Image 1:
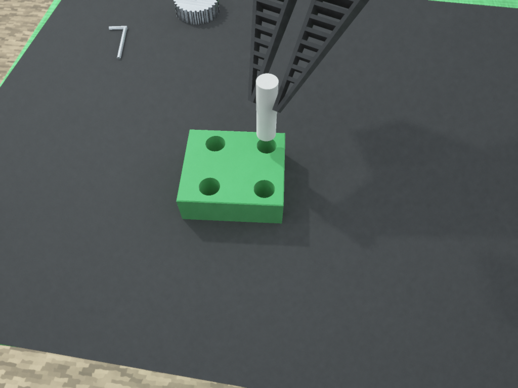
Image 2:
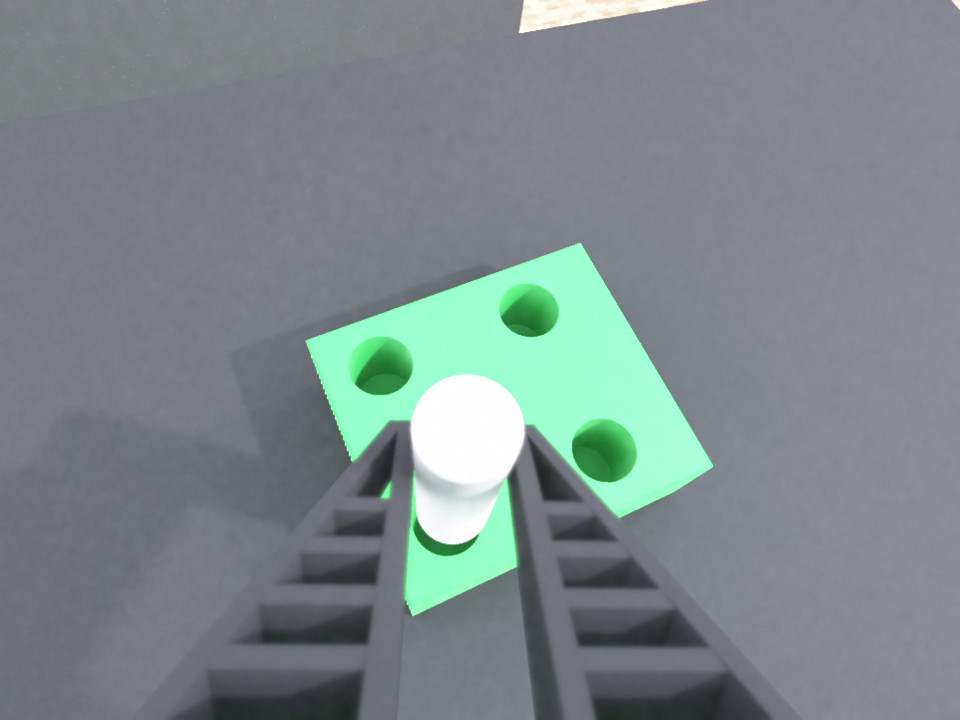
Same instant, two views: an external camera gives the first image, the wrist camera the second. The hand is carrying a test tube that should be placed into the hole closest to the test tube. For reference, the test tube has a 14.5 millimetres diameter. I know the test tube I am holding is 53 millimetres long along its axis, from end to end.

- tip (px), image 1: [266, 134]
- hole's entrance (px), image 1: [266, 145]
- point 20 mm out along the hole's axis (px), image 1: [266, 128]
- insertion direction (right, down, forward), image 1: [0.00, 0.52, 0.85]
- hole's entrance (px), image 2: [447, 519]
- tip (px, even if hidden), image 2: [452, 508]
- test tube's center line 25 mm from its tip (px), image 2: [458, 478]
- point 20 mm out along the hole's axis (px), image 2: [450, 500]
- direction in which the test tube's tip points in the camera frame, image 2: [-0.08, 0.41, 0.91]
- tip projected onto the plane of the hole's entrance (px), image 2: [449, 519]
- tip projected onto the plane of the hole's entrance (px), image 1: [265, 145]
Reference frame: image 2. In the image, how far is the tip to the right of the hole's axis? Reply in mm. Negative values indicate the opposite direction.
+1
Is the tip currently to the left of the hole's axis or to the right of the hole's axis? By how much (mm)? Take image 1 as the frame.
1 mm left
